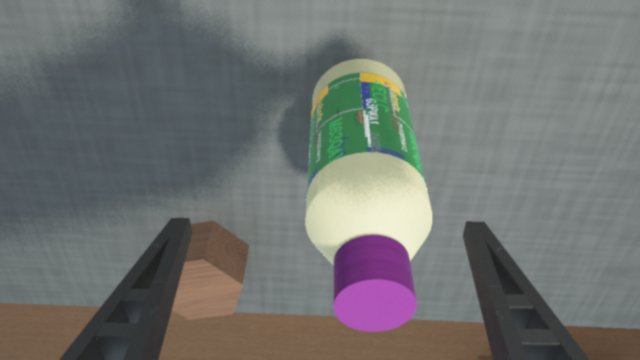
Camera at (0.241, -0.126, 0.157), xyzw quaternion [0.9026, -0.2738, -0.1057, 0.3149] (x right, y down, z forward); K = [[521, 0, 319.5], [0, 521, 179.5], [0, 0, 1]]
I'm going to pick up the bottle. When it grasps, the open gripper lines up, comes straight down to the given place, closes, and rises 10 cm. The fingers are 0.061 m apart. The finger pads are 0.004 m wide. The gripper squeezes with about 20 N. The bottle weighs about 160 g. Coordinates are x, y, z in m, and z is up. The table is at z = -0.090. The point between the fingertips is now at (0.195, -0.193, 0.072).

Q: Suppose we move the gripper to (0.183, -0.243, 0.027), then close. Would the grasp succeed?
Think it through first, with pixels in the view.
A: Open fingertips: (290, 237) and (465, 239)
Their height above the table: 0.117 m
Way in: clear.
The fingers overlap it by 0.019 m from their tips.
They only catch its edge, so the first finger pushes it aside.
Answer: No.

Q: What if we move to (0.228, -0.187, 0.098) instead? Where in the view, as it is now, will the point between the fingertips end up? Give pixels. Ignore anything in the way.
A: (482, 236)

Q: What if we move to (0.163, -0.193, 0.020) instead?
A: (244, 153)
